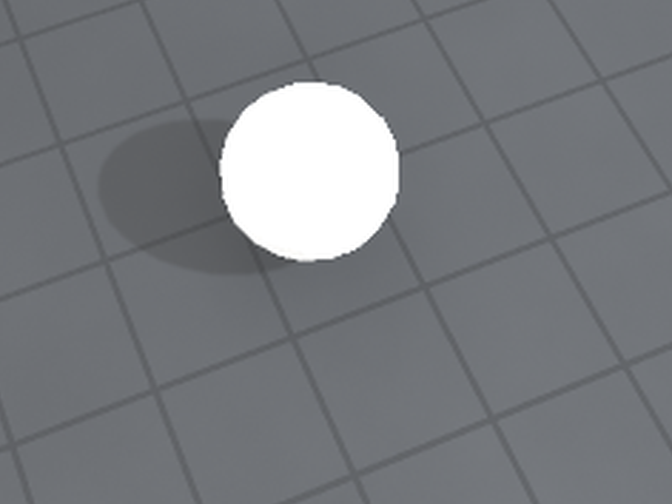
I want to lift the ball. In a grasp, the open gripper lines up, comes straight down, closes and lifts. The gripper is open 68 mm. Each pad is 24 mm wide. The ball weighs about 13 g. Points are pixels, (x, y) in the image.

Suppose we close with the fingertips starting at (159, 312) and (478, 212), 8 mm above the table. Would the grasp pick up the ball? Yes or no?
Yes
